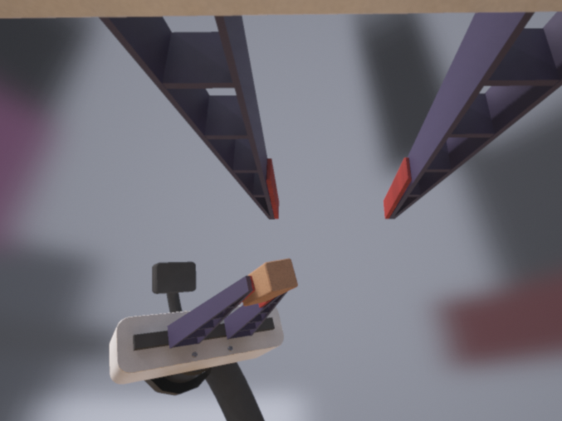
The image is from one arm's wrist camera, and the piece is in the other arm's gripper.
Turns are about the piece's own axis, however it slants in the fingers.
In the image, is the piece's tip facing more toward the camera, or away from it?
Toward
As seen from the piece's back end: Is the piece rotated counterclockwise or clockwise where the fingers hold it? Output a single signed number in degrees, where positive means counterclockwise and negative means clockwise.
-6.5
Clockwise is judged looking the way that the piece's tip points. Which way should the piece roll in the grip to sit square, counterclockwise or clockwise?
Counterclockwise
